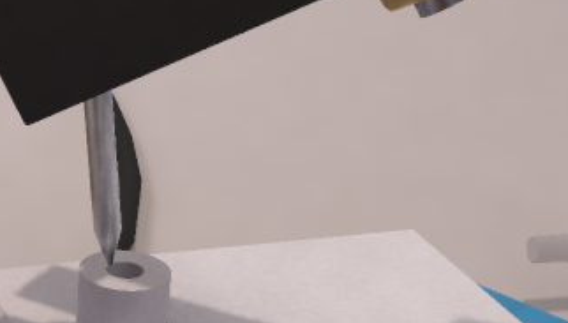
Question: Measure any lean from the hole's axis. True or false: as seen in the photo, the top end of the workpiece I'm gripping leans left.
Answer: True
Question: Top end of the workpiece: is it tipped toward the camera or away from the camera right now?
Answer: toward
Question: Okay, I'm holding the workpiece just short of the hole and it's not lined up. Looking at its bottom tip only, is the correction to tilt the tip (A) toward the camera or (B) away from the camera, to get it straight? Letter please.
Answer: A
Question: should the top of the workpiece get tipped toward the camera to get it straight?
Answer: no
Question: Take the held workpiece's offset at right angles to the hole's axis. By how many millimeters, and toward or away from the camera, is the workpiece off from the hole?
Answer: 0.8 mm away from the camera.
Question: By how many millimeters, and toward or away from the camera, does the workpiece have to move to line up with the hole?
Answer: 0.8 mm toward the camera.
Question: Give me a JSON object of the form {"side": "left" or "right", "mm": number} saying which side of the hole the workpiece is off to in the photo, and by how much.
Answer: {"side": "left", "mm": 1.8}
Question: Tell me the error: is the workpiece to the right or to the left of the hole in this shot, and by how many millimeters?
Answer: To the left, 1.8 millimeters
